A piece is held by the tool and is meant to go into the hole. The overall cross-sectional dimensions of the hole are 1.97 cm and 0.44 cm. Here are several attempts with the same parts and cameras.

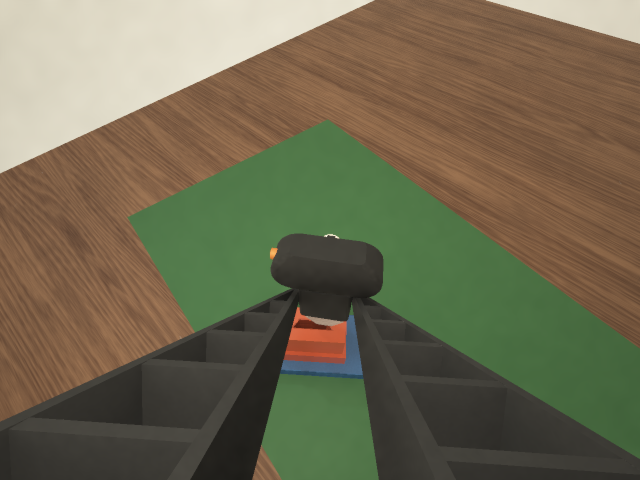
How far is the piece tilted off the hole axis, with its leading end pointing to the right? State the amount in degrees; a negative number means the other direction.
0

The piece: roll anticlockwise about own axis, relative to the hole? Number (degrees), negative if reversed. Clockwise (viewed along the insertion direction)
-6

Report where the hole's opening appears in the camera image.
x=312, y=324

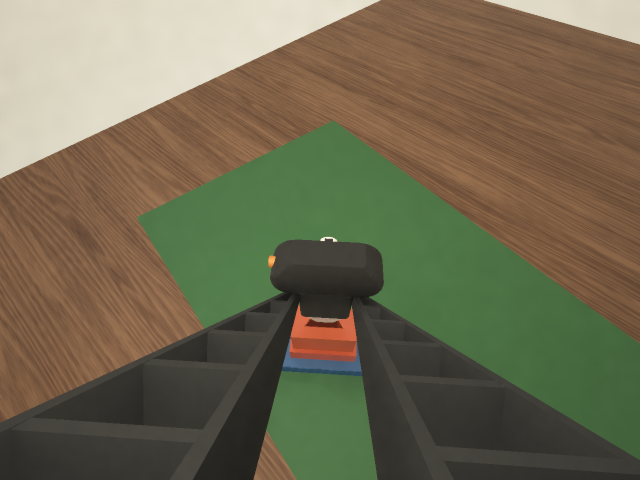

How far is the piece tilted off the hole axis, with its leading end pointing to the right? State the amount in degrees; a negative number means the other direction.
0

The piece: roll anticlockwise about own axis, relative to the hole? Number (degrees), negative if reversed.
0

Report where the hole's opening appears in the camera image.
x=324, y=322

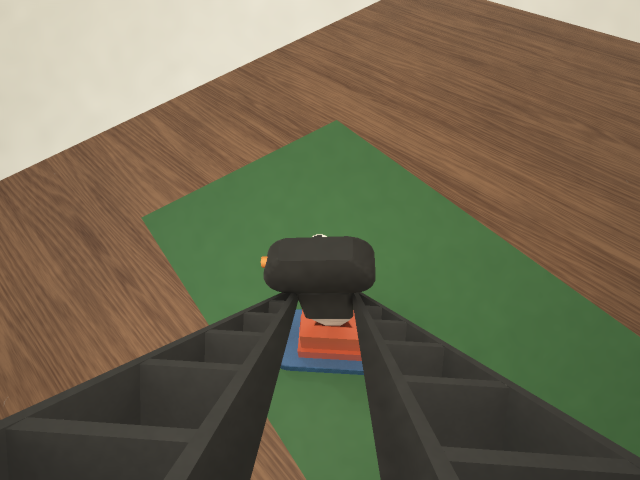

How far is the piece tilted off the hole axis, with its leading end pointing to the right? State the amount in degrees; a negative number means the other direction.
+8

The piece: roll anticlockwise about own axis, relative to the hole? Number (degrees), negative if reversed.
0

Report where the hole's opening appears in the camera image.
x=333, y=321

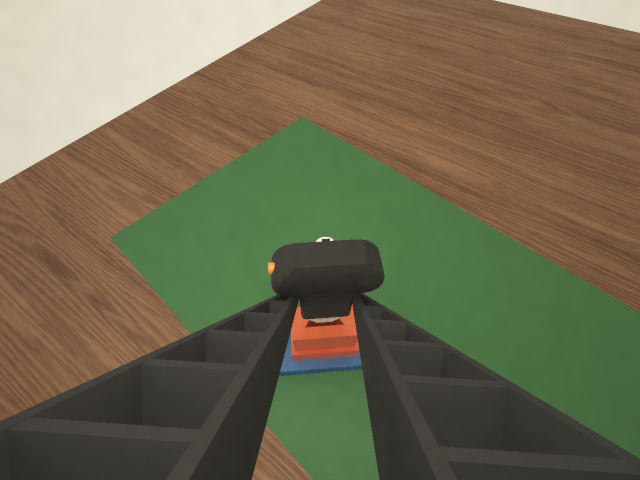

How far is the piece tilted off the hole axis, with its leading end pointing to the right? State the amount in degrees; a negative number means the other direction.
0

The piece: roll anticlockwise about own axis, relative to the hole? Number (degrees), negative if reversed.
0

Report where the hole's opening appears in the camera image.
x=324, y=321

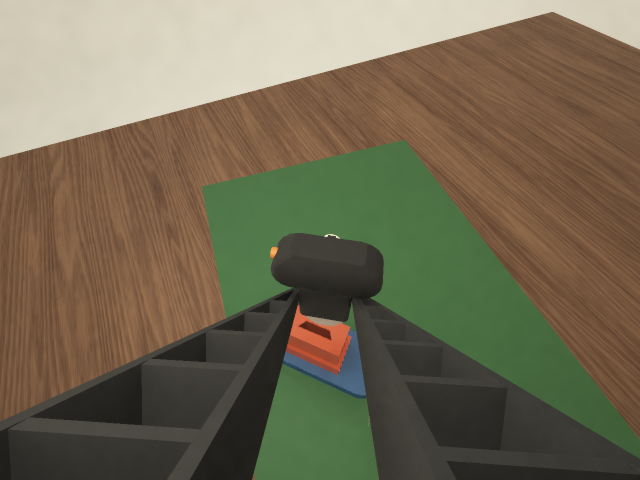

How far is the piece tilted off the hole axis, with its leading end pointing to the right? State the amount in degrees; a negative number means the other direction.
0

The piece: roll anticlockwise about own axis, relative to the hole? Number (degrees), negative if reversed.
+13

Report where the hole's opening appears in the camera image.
x=316, y=329

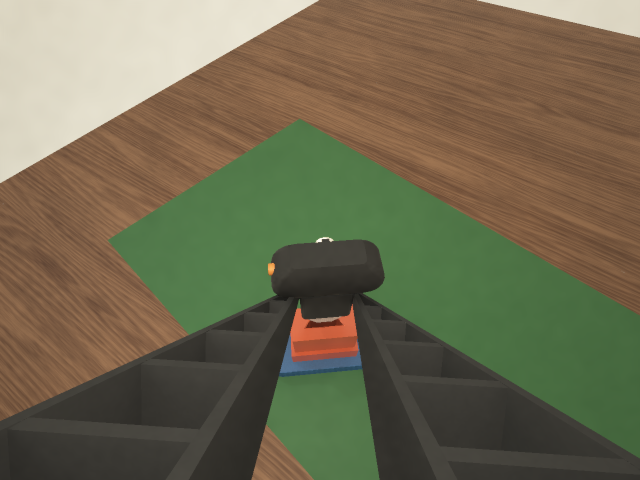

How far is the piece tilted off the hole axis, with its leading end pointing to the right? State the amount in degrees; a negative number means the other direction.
0

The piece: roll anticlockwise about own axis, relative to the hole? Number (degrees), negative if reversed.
0

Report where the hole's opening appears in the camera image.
x=324, y=322

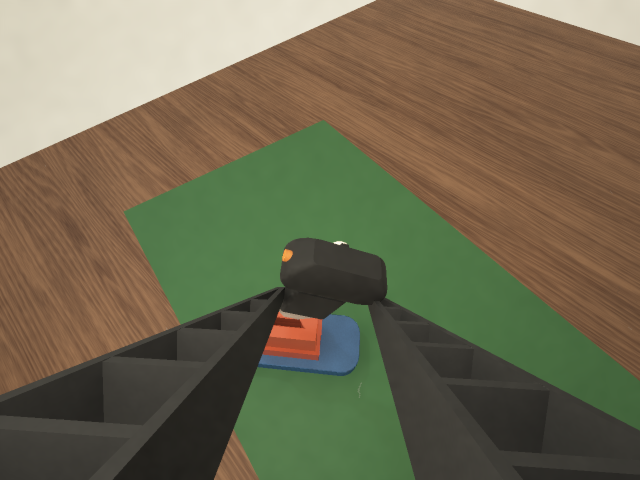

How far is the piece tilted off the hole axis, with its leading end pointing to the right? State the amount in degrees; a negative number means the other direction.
-21

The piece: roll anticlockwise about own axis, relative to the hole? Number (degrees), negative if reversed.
+2

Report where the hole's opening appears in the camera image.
x=286, y=322

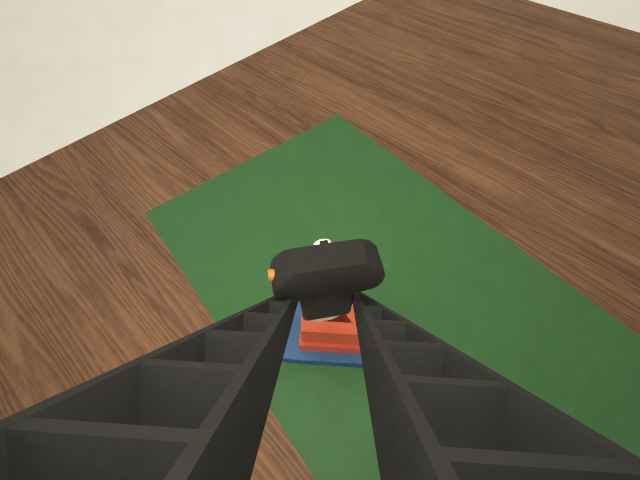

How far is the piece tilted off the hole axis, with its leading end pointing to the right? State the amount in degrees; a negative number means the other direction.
0

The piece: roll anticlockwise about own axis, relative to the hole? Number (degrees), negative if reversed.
+13

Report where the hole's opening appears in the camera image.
x=333, y=317
